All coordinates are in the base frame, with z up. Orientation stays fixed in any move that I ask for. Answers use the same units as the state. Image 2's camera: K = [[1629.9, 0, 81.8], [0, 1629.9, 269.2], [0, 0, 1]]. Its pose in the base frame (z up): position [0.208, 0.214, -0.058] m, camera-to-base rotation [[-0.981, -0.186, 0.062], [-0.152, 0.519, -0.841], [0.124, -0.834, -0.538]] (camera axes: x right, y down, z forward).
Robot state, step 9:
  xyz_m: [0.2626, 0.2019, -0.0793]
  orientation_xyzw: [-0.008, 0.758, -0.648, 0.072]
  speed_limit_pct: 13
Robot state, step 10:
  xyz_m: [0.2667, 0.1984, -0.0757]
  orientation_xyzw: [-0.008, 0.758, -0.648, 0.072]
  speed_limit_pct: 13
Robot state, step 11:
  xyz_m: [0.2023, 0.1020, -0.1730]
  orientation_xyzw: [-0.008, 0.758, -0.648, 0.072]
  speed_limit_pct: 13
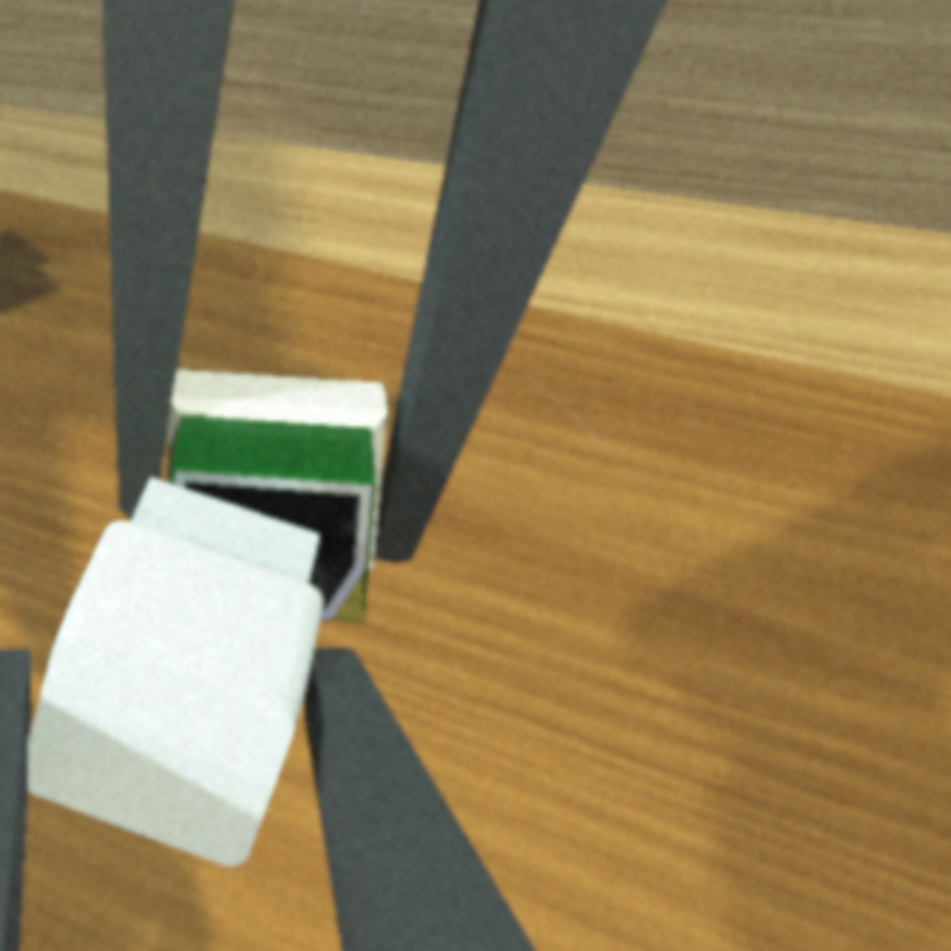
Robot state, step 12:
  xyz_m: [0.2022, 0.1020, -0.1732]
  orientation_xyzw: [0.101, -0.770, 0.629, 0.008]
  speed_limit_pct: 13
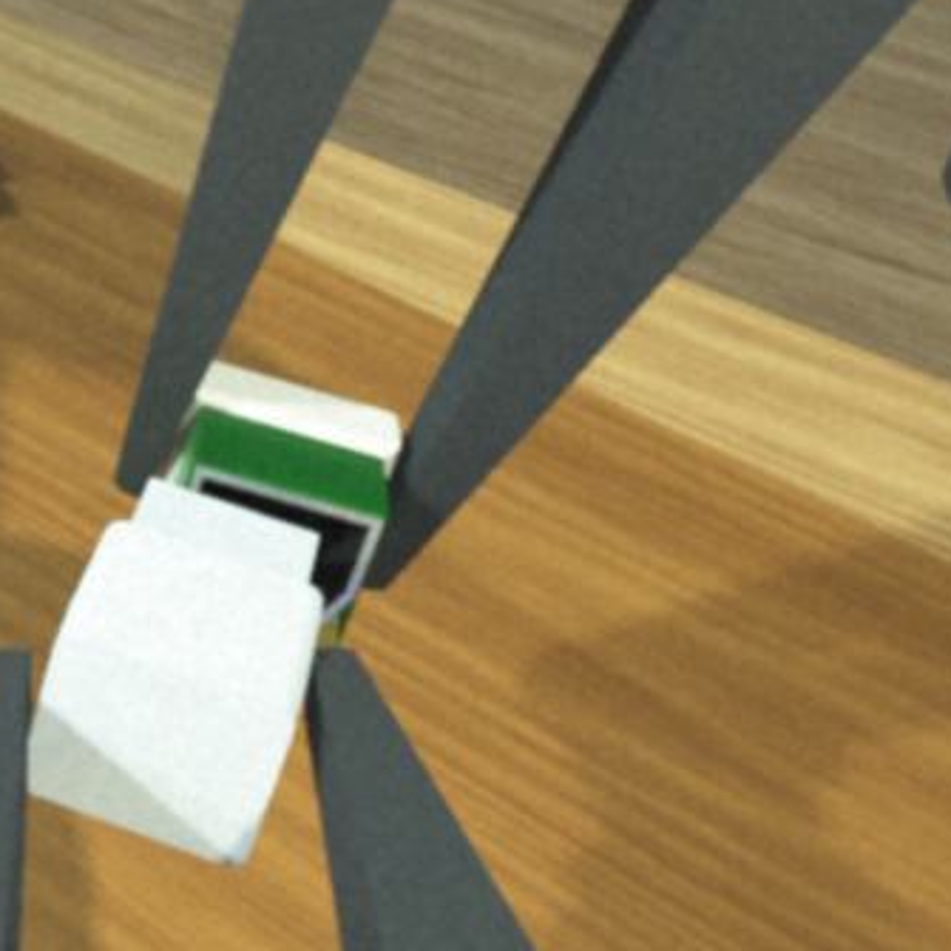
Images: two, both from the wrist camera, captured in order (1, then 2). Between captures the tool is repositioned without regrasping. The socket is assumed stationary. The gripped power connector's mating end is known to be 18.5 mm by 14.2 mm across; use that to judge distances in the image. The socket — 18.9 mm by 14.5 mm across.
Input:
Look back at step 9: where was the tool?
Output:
[0.2626, 0.2019, -0.0793]
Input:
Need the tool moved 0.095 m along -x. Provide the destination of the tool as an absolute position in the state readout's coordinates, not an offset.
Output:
[0.1072, 0.1020, -0.1732]
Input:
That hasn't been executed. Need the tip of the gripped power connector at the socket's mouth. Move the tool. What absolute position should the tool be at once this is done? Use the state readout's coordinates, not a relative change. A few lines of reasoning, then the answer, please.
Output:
Now at [0.2022, 0.1020, -0.1732]
Move by [-0.0054, -0.0031, -0.0009]
x: 0.2022 - 0.0054 = 0.1968
y: 0.1020 - 0.0031 = 0.0989
z: -0.1732 - 0.0009 = -0.1741
Final answer: [0.1968, 0.0989, -0.1741]
